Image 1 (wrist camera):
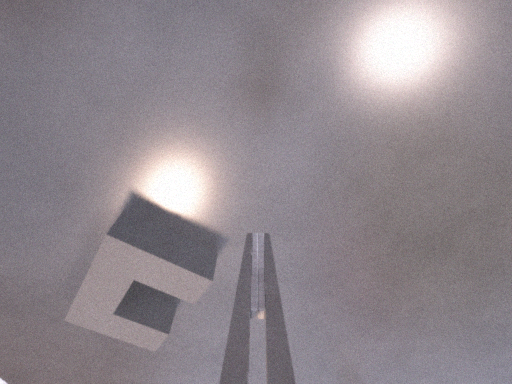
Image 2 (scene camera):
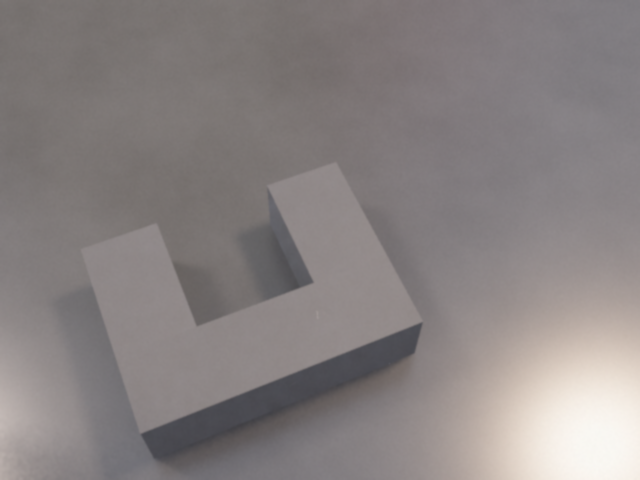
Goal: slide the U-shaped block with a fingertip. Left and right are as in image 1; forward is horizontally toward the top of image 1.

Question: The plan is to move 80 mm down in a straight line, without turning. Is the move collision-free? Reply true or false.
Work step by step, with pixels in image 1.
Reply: Path of the gripper's tip: (258, 236) to (258, 159)
Height above the table: 71 mm to -9 mm
After 71 mm, a finger hits the table at (261, 168).
Answer: false
